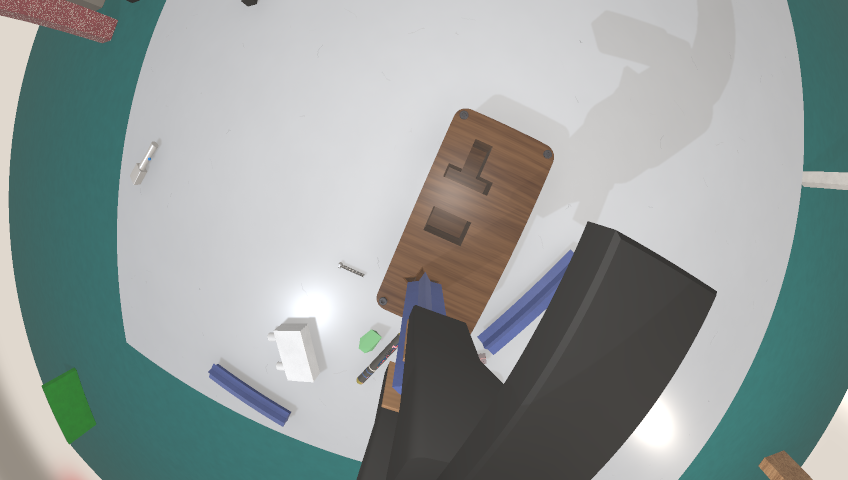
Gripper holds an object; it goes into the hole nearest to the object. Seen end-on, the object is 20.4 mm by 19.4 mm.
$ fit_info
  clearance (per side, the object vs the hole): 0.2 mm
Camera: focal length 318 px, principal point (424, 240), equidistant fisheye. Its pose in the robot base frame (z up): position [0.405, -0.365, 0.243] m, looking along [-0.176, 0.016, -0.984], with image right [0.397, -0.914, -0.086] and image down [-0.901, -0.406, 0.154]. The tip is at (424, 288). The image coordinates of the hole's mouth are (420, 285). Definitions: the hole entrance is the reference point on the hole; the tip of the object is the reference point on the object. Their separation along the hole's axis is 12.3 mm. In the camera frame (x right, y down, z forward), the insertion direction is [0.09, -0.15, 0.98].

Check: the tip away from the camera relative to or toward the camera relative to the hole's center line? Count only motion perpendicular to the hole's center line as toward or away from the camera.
toward
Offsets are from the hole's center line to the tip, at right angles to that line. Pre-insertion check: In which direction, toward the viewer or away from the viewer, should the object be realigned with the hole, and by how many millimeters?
Away from the viewer, 3 mm
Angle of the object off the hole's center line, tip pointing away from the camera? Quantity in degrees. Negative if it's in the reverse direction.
-1.0
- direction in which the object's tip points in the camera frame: [0.00, -0.20, 0.98]
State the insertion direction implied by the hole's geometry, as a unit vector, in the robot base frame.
[0.00, 0.00, -1.00]
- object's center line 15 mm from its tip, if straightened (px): (421, 296)
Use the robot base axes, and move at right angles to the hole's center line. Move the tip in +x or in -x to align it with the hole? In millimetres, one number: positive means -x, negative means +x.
3
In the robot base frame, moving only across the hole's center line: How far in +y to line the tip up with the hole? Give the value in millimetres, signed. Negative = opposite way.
2
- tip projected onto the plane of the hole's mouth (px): (425, 282)
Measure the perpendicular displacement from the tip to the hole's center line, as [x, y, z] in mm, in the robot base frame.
[-3.1, 2.4, 0.0]
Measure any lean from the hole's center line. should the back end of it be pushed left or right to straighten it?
left
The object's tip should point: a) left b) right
b
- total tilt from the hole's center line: 5.5°
